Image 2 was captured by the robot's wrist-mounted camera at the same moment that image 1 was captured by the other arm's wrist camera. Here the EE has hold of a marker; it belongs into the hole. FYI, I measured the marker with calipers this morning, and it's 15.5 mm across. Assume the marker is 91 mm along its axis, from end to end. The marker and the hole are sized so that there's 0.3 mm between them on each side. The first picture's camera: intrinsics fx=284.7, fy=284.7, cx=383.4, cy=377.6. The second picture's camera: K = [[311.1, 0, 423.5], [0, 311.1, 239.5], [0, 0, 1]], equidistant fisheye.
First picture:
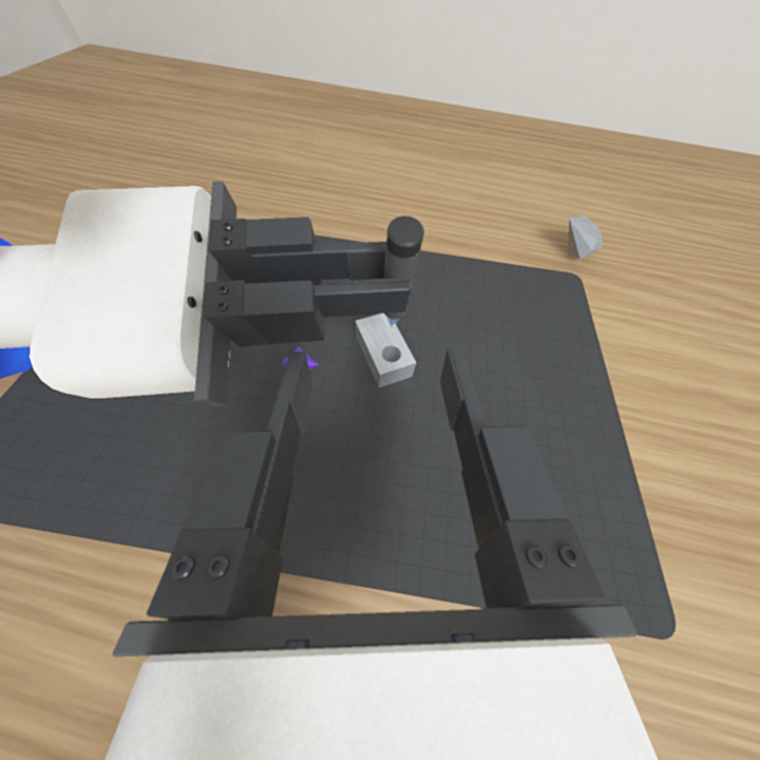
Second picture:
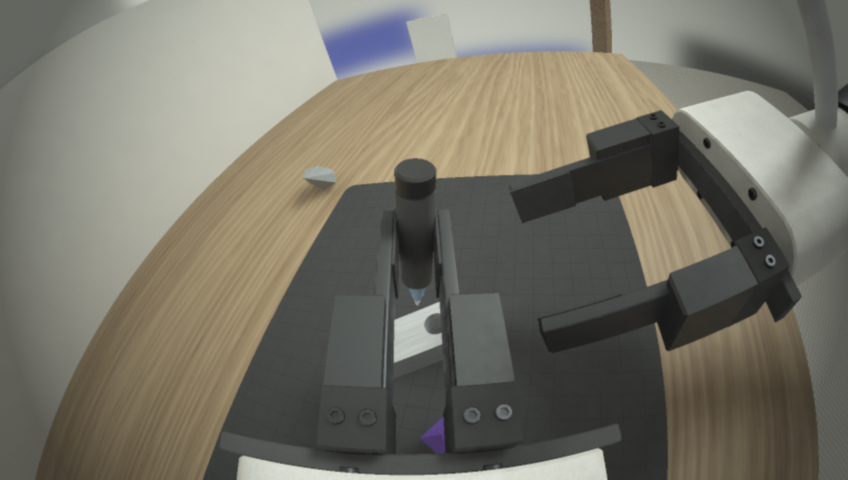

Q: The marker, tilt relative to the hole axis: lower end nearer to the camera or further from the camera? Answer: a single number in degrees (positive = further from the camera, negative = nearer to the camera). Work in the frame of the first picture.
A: +14
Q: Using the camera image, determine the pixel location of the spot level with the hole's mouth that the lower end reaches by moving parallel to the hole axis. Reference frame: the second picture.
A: (427, 326)
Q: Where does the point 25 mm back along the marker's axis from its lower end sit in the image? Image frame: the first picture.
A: (394, 309)
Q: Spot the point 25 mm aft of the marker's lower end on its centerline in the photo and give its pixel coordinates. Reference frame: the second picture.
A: (416, 278)
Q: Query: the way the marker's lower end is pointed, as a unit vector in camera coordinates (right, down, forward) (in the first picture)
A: [-0.04, 0.26, 0.96]
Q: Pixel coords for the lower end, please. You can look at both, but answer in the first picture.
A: (391, 326)
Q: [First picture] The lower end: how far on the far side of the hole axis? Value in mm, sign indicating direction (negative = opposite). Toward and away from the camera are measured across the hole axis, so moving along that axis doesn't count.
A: +5.1
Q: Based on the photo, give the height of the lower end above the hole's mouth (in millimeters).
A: 27.1
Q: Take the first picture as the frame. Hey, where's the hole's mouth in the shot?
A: (391, 353)
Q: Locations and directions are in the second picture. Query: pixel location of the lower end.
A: (417, 304)
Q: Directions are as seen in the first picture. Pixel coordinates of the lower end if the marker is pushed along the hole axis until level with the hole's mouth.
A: (388, 348)
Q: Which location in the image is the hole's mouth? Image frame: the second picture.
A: (436, 323)
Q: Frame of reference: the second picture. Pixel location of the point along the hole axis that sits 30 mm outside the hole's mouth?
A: (425, 298)
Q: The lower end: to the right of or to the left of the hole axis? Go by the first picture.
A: left
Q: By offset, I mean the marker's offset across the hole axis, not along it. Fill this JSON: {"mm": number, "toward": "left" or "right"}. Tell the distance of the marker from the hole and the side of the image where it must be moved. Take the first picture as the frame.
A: {"mm": 2.6, "toward": "right"}
